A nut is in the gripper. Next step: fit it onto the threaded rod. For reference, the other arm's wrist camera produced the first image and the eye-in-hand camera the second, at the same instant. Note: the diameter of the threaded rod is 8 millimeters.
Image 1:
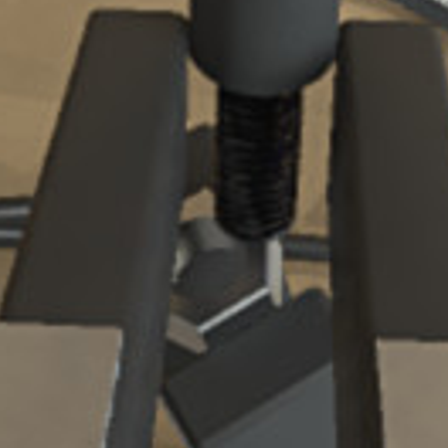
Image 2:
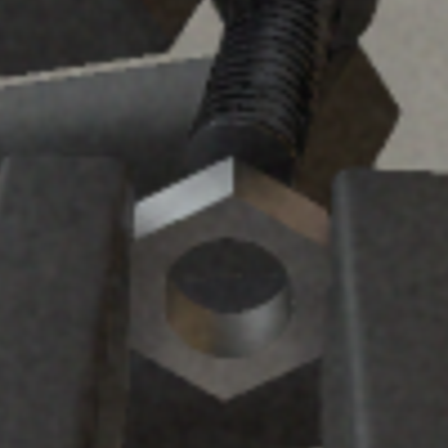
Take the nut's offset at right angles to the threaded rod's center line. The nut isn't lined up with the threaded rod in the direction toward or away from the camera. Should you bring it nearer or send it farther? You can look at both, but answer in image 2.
Nearer
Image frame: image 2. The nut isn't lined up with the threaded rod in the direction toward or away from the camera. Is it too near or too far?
Too far
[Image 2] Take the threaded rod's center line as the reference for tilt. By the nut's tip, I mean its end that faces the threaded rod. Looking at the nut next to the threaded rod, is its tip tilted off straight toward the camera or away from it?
Its tip is tilted off away from the camera.
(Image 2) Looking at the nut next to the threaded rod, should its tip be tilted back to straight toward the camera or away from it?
Its tip should be tilted back toward the camera.
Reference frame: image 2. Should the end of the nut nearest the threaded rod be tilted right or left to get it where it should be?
right
